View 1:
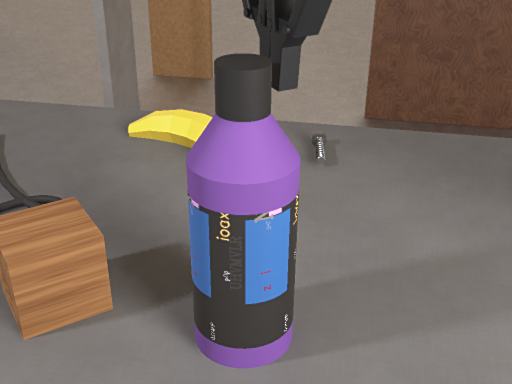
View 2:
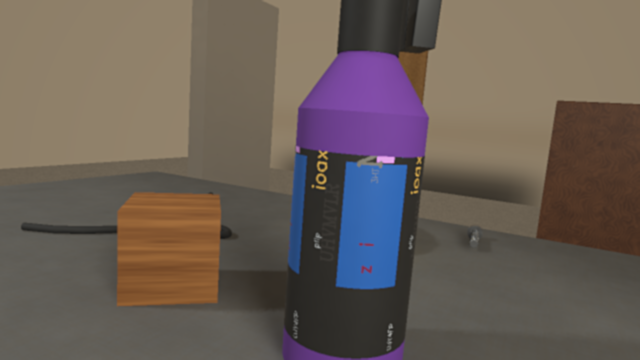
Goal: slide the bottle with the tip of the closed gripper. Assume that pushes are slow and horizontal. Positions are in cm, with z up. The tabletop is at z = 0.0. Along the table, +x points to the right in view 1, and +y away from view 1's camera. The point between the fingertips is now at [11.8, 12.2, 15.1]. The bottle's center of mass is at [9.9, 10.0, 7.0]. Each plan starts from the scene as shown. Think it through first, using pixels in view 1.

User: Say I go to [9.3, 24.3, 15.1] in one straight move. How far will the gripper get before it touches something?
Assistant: Path of the gripper's tip: [278, 84] to [237, 26]
Height above the table: 15.1 cm to 15.1 cm
Nothing is in the way.
Answer: All the way

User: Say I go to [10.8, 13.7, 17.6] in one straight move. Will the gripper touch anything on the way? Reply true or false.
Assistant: Path of the gripper's tip: [278, 84] to [259, 29]
Height above the table: 15.1 cm to 17.6 cm
Nothing is in the way.
Answer: false
